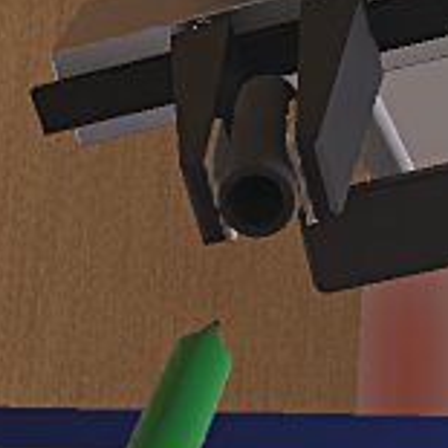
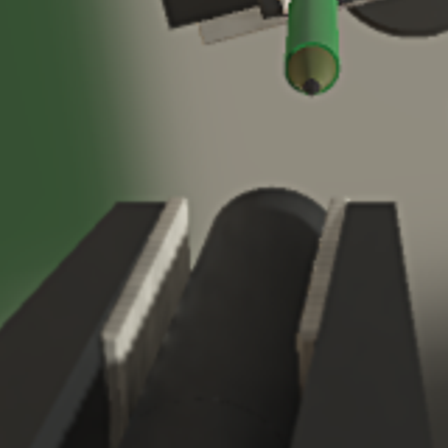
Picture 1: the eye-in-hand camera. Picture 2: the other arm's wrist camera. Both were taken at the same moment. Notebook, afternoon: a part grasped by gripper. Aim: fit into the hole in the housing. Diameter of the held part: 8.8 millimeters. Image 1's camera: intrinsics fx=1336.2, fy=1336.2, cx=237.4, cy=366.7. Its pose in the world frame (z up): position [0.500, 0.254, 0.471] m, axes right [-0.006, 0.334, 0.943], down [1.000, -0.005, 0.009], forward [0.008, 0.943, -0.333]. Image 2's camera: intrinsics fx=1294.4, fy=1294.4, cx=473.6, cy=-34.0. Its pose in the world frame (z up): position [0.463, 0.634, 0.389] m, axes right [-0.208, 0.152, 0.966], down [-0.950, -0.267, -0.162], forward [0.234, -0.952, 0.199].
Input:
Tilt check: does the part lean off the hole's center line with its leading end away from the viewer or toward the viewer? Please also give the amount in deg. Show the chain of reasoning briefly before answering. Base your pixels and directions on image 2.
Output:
Leading end at [311, 93]
30 mm back along its center line: [312, 34]
If it were straight, that would be at [332, 28]
The difference has a component of 10.9 px away from the viewer
At about 5.53 px/mm, that's 10.9 / 5.53 = 2.0 mm
Its back end leans asin(2.0 / 30) = 4° that way, so its leading end points toward the viewer
Final answer: 4° toward
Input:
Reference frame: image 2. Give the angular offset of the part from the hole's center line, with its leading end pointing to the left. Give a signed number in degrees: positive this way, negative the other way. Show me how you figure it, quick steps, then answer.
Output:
Leading end at [311, 93]
30 mm back along its center line: [312, 34]
If it were straight, that would be at [332, 28]
The difference has a component of 17.6 px to the left
At about 5.89 px/mm, that's 17.6 / 5.89 = 3.0 mm
Its back end leans asin(3.0 / 30) = 6° that way, so its leading end points to the right
Final answer: -6
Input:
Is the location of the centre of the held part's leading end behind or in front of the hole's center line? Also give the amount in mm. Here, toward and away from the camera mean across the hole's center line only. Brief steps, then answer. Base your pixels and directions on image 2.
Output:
Image 2: leading end at [311, 93], hole at [274, 247]
Image 1: leading end at [216, 323], hole at [256, 202]
Let g be the gap along the axis, d the offset away from image 2's camera, and s the offset to the right in image 2
s ≈ -1.4 mm
In image 2 it looks 22.8 mm out along the axis: 0.49 g - 0.87 d - 0.01 s = 22.8
In image 1 it looks -3.6 mm across the axis (right is positive): -0.64 d + 0.77 s = -3.6
Solving: g = 53.5 mm, d = 3.9 mm
Final answer: 3.9 mm behind
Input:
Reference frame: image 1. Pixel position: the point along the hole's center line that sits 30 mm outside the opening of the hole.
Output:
[247, 271]
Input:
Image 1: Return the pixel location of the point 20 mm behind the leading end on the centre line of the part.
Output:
[188, 389]
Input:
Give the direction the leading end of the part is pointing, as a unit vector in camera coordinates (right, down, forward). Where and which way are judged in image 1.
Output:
[0.18, -0.49, 0.86]
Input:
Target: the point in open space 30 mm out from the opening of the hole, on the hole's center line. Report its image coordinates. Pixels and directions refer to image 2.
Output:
[308, 136]
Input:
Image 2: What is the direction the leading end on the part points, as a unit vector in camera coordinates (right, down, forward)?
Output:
[0.12, 0.24, -0.96]
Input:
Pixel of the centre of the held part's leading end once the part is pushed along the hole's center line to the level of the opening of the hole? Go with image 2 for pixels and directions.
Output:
[252, 275]
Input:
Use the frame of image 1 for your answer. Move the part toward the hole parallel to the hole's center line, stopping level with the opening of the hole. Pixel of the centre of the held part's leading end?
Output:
[238, 189]
